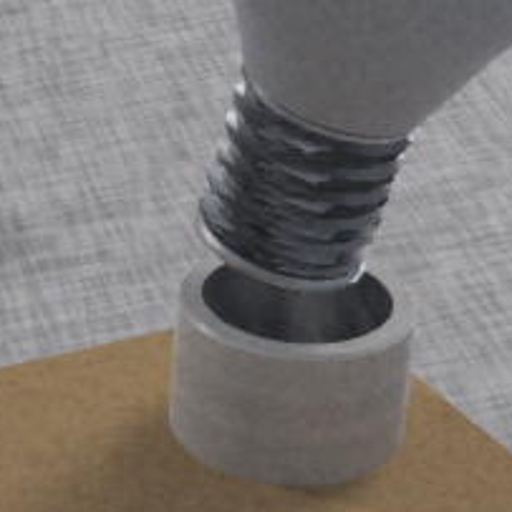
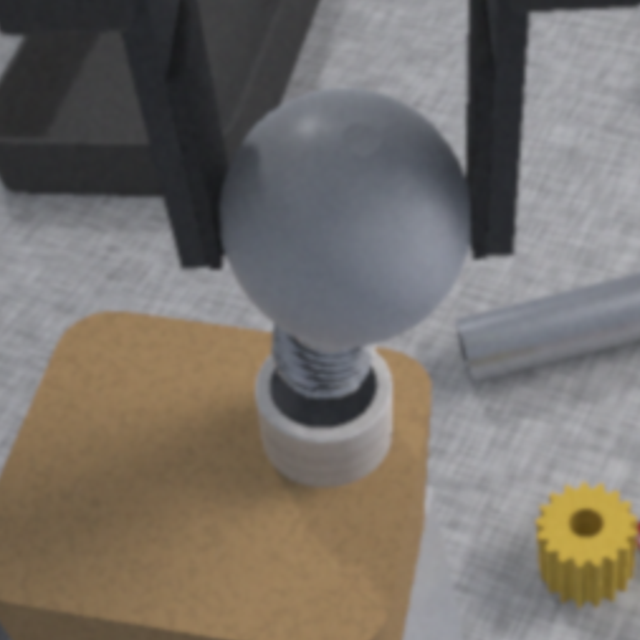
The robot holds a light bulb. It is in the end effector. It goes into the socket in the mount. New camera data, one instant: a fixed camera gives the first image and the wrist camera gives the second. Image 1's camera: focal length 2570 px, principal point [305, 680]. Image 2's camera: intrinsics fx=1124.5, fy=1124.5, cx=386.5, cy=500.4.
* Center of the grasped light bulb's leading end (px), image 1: [277, 246]
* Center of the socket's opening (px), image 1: [297, 296]
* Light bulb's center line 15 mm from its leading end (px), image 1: [326, 105]
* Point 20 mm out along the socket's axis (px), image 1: [315, 97]
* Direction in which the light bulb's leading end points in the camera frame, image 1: [-0.31, 0.74, 0.59]
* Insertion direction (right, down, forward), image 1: [-0.08, 0.80, 0.59]
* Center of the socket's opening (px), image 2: [323, 384]
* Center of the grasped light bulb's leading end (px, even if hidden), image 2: [321, 354]
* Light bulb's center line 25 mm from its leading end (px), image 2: [337, 271]
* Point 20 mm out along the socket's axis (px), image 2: [317, 303]
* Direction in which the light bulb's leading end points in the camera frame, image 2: [-0.14, 0.36, 0.92]
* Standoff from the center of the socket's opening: 4.0 mm
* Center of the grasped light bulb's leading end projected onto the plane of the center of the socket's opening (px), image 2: [322, 370]
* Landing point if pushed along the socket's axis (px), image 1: [273, 284]
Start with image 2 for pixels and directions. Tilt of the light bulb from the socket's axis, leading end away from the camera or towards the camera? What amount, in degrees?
11° away
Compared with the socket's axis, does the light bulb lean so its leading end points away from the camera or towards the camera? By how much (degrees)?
11° away
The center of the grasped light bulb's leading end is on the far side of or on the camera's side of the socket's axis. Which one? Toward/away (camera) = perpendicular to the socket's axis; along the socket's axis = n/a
Far side
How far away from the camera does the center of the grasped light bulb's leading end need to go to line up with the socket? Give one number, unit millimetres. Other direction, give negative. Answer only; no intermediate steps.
-3.1
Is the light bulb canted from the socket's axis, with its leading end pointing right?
No
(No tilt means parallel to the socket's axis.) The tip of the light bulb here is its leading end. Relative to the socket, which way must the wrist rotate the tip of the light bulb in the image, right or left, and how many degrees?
Right, 7 degrees
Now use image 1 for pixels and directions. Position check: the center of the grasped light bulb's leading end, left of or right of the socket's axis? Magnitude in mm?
2.3 mm left
